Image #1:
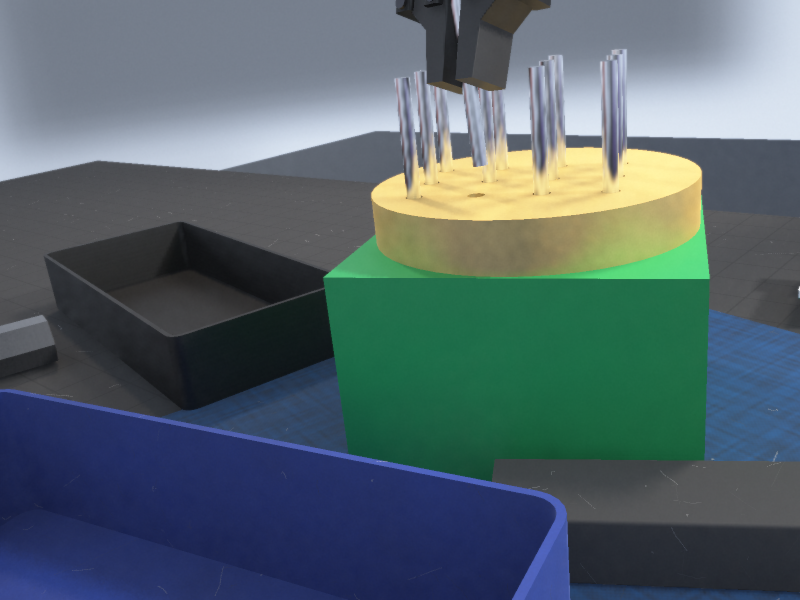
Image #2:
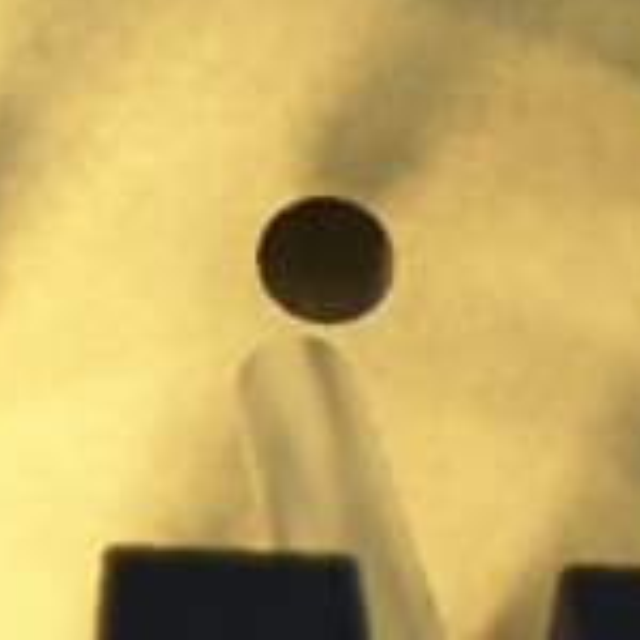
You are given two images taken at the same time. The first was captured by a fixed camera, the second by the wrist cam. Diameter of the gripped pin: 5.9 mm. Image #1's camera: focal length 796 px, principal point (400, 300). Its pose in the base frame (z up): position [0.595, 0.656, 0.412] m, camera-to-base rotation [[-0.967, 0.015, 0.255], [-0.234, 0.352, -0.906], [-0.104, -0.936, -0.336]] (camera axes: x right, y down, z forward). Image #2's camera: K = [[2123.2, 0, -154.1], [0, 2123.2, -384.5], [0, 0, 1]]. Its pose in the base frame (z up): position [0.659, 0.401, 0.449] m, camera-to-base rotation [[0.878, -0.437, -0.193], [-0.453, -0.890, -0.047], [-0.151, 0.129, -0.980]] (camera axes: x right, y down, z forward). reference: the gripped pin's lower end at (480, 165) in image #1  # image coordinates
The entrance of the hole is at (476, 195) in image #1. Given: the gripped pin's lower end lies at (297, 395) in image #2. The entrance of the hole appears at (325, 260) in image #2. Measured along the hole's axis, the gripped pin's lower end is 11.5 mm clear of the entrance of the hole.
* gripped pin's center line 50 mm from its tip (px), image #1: (462, 29)
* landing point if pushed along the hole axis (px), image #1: (482, 194)
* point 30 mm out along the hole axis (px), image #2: (381, 604)
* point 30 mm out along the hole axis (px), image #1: (470, 116)
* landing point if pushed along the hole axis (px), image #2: (285, 285)
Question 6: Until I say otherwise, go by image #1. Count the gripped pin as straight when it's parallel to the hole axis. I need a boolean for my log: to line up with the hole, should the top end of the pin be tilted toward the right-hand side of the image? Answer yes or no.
yes
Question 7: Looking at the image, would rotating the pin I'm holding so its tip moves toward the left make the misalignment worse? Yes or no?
No
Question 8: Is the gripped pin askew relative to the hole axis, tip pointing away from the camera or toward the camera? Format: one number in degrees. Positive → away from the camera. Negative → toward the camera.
-2
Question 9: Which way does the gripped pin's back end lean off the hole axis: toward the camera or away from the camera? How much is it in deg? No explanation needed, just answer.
away, 2°
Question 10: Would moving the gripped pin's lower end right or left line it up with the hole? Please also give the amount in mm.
left, 2 mm
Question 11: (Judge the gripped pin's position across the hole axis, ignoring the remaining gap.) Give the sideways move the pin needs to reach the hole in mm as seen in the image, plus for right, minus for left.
-2 mm
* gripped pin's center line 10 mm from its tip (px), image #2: (330, 513)
